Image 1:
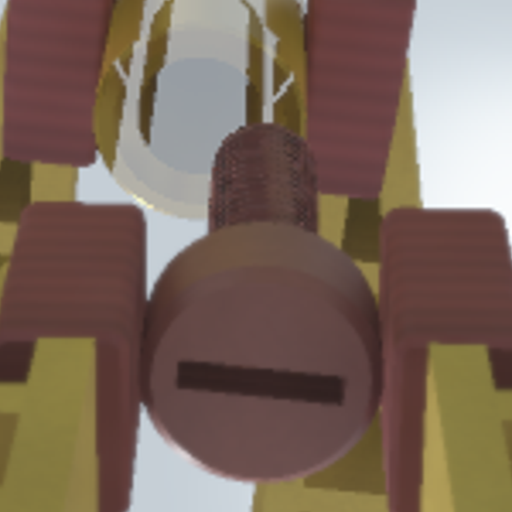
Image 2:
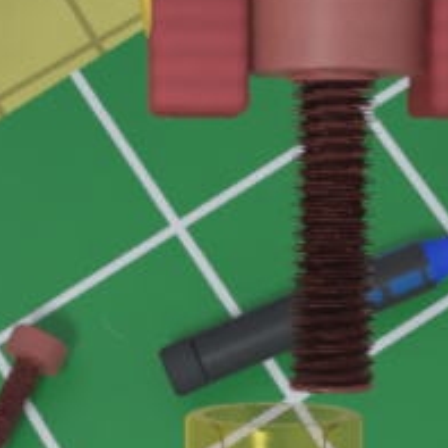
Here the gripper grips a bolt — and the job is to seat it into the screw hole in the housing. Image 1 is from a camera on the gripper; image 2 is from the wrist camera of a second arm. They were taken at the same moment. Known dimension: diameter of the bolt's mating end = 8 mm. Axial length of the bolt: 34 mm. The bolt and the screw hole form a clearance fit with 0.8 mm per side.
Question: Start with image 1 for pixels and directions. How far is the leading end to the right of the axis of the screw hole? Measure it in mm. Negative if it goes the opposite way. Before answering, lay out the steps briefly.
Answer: Leading end at (264, 169), screw hole at (199, 124)
Gap along the axis ≈ 2.5 mm
Pushed straight in, it lands at (264, 156)
Its miss has a component of 66.4 px to the right
Scale that way ≈ 13.3 px/mm
Offset = 66.4 / 13.3 = 5.0 mm
=> 5.0

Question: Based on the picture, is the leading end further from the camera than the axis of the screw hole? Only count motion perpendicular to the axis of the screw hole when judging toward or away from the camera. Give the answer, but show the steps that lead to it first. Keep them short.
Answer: Image 1: leading end at (264, 169), screw hole at (199, 124)
Image 2: leading end at (331, 388), screw hole at (273, 414)
Let g be the gap along the axis, d the offset away from image 1's camera, and s the offset to the right in image 1
s ≈ 5.0 mm
In image 1 it looks 2.9 mm out along the axis: 0.37 g + 0.93 d - 0.03 s = 2.9
In image 2 it looks 2.2 mm out along the axis: 0.99 g - 0.14 d + 0.01 s = 2.2
Solving: g = 2.5 mm, d = 2.3 mm
=> Yes
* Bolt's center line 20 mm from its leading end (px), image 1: (262, 285)
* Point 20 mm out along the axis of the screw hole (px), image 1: (190, 234)
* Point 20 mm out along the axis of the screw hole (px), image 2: (273, 185)
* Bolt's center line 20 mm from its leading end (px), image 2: (333, 155)
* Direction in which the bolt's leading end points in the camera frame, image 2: [0.00, 0.97, 0.23]
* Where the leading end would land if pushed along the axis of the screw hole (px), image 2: (331, 417)

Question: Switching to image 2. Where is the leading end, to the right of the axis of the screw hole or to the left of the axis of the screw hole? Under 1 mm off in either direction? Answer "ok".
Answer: Right

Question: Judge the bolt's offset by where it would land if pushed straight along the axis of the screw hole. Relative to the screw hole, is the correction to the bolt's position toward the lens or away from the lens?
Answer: Away from the lens

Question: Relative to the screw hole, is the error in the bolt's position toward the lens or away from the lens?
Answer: Toward the lens
